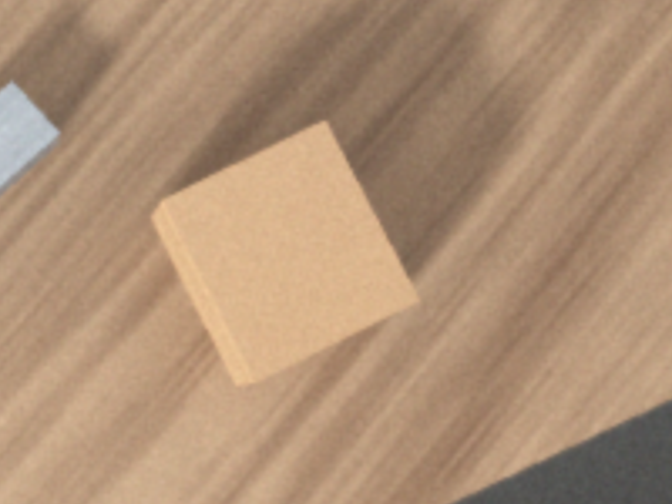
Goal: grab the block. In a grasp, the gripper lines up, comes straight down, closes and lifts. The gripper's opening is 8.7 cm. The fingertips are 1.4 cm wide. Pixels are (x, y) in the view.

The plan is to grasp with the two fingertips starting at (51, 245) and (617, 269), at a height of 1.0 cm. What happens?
It's held firmly, and lifts cleanly.
